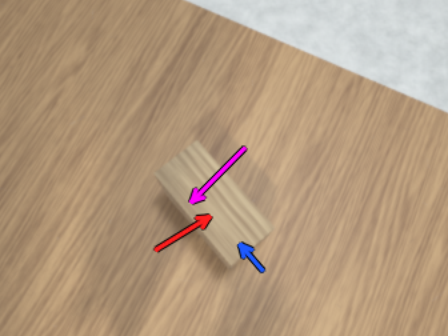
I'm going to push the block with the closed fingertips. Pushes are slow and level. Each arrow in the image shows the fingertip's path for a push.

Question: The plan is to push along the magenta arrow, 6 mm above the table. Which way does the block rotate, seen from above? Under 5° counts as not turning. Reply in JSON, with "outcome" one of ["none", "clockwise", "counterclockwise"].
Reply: {"outcome": "counterclockwise"}
